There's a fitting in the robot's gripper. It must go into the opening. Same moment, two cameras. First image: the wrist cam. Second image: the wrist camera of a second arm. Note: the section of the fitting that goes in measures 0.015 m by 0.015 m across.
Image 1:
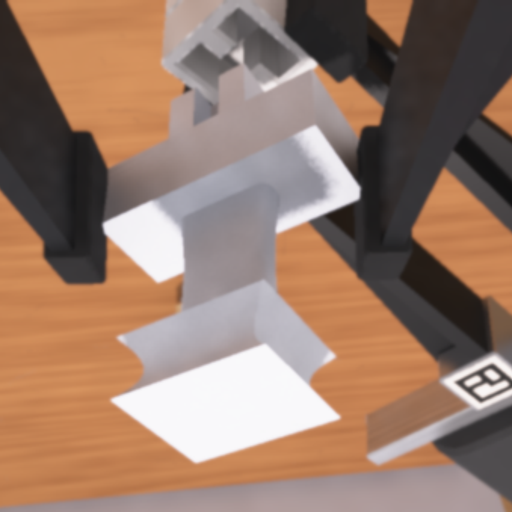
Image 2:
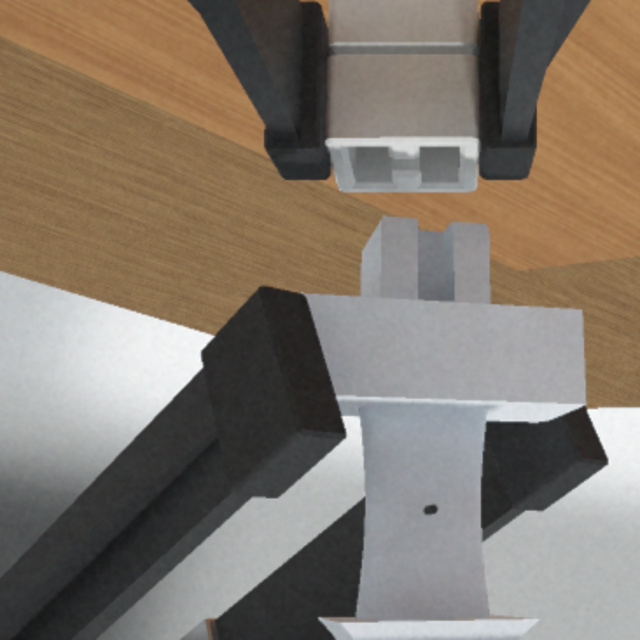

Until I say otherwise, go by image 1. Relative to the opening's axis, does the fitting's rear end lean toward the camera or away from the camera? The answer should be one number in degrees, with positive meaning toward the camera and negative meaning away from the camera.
-0.5
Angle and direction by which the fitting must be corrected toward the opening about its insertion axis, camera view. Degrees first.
14.5° counterclockwise
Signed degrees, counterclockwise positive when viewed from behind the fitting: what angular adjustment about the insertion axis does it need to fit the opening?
+14.5
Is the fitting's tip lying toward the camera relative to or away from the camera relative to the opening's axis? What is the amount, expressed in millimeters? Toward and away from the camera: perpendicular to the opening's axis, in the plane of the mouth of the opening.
Away, 2.0 mm
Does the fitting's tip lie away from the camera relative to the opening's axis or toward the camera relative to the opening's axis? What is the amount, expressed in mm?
Away, 2.0 mm
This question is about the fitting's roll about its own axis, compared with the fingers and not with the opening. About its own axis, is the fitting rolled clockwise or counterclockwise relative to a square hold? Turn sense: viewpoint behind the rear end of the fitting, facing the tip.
Counterclockwise
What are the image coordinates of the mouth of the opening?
(240, 63)
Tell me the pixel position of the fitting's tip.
(230, 109)
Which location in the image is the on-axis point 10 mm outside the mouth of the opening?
(239, 99)
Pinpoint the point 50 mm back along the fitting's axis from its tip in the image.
(228, 336)
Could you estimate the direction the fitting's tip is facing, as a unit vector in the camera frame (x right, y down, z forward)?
[-0.01, -0.82, 0.57]
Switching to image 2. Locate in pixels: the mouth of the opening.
(405, 168)
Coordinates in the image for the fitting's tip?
(423, 235)
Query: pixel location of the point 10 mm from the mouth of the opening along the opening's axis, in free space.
(404, 234)
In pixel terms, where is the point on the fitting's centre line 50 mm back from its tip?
(423, 603)
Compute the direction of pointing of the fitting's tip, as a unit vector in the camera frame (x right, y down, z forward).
[-0.01, -0.96, 0.26]
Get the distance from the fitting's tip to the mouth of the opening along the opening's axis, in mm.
10.2 mm
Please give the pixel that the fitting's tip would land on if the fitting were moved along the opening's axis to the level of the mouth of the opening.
(423, 168)
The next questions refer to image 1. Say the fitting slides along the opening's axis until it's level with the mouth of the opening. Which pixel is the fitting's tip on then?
(230, 72)
